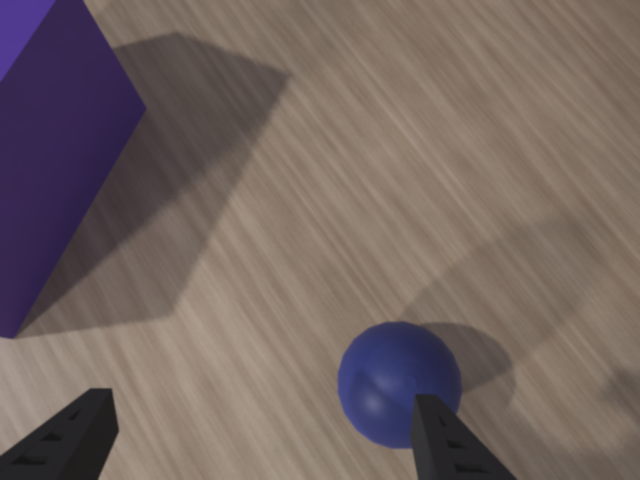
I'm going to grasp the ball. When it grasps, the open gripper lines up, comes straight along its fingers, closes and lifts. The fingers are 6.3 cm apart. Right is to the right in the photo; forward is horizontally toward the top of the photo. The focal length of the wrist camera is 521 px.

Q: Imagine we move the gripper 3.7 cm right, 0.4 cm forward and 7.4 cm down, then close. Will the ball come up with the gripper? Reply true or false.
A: true

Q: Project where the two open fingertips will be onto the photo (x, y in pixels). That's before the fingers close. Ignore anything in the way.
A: (299, 391) and (477, 394)

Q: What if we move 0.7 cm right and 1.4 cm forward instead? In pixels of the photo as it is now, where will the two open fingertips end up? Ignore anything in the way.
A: (155, 341) and (440, 347)

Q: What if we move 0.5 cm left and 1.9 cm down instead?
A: (122, 407) and (377, 411)
